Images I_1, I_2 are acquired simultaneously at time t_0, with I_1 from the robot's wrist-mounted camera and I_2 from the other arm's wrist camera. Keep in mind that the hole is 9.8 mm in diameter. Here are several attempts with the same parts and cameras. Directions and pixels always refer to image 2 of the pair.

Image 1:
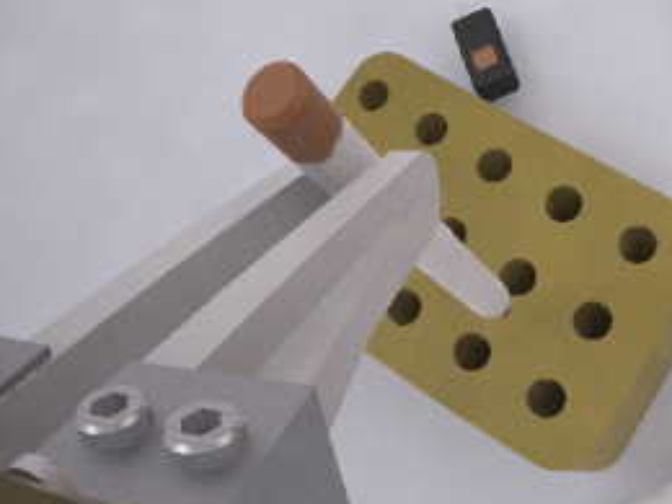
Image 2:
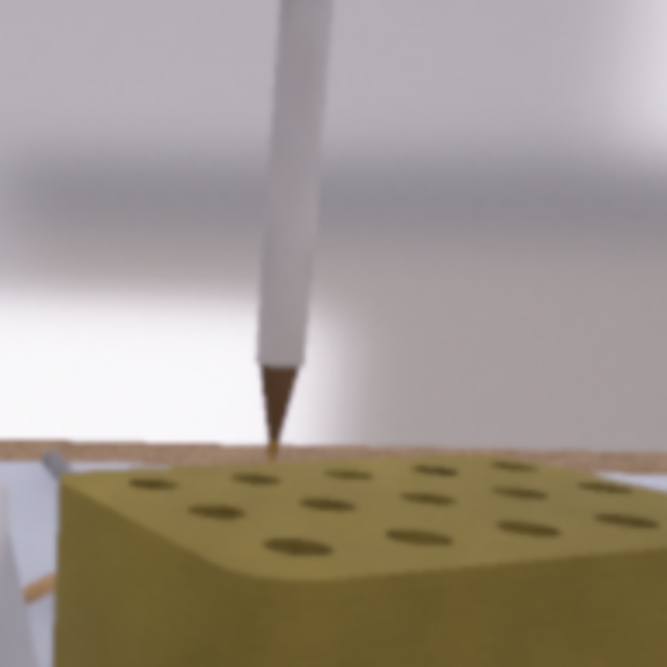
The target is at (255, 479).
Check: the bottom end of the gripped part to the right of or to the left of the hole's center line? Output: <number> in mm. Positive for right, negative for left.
2.8
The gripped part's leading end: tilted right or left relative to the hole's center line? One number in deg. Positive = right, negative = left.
0
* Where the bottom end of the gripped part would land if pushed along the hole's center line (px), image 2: (269, 494)

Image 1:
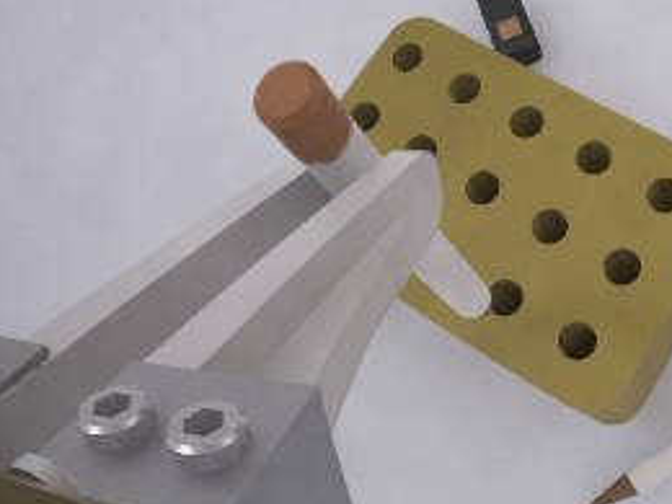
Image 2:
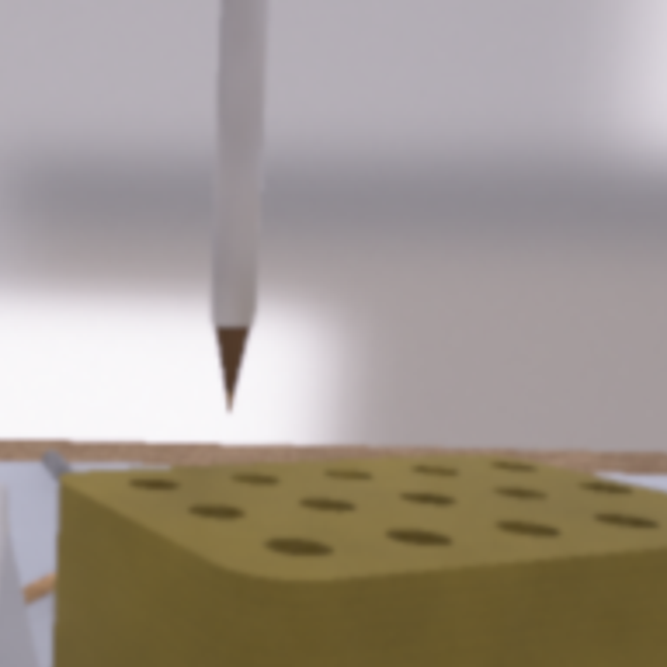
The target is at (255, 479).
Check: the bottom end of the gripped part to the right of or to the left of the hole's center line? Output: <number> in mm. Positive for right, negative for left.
-5.8
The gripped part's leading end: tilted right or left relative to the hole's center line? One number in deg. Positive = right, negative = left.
2
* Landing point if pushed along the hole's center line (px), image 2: (225, 473)

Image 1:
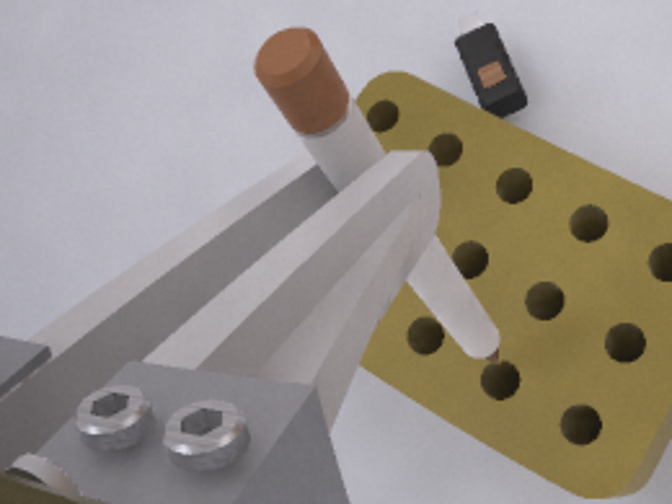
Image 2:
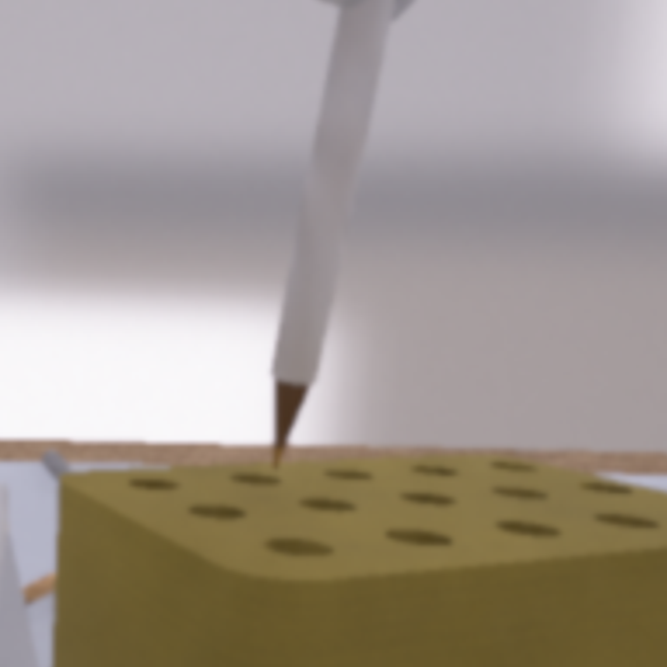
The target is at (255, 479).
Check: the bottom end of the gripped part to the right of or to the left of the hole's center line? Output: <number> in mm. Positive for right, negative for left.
3.4
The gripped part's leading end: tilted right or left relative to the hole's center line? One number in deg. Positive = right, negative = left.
-7
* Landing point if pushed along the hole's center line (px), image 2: (273, 482)

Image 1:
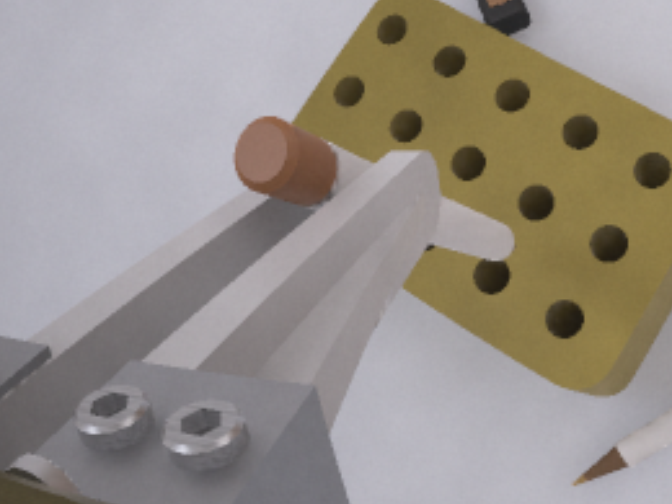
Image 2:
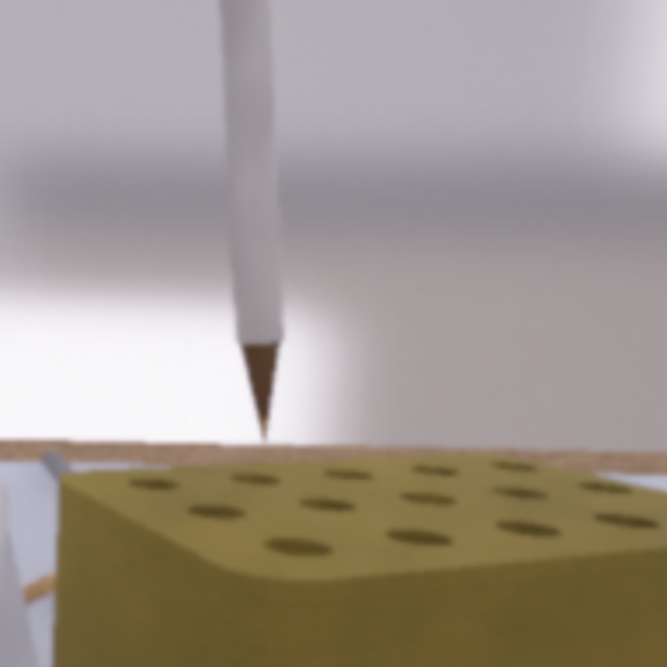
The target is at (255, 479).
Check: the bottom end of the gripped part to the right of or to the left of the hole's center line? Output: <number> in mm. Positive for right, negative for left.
1.1
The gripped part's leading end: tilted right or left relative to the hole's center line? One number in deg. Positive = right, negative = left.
7
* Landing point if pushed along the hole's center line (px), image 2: (260, 489)
